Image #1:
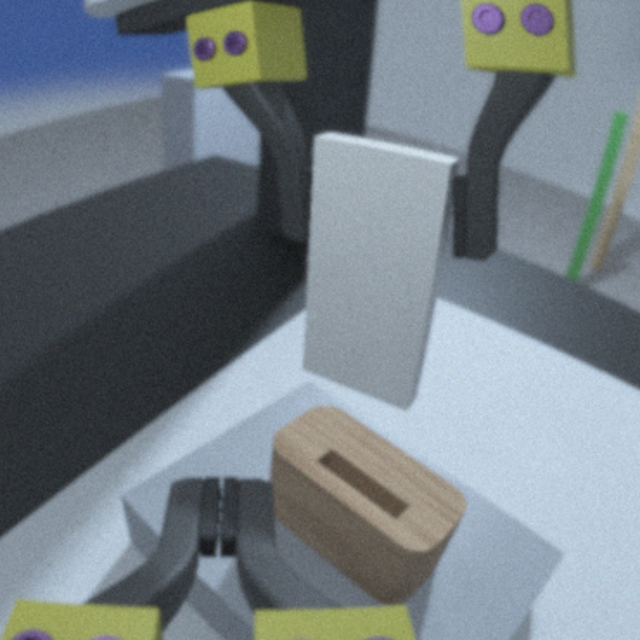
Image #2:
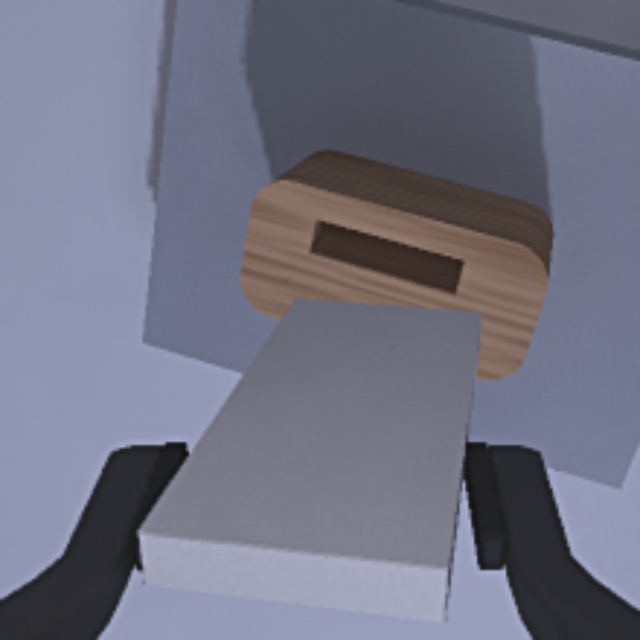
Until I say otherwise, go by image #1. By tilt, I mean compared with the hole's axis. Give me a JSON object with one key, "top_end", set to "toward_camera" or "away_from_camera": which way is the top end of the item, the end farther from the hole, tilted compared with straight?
{"top_end": "away_from_camera"}
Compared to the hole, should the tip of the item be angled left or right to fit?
Left.
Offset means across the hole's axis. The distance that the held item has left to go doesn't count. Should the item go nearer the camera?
Yes
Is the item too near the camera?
No
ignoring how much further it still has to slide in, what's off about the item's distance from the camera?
it's too far
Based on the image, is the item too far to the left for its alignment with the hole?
Yes
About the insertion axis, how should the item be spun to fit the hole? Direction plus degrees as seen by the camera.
CW 11.3°
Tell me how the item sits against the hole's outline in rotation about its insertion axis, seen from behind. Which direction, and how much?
Counterclockwise, 11.3 degrees
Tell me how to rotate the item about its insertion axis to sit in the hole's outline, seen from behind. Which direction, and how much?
Clockwise, 11.3 degrees
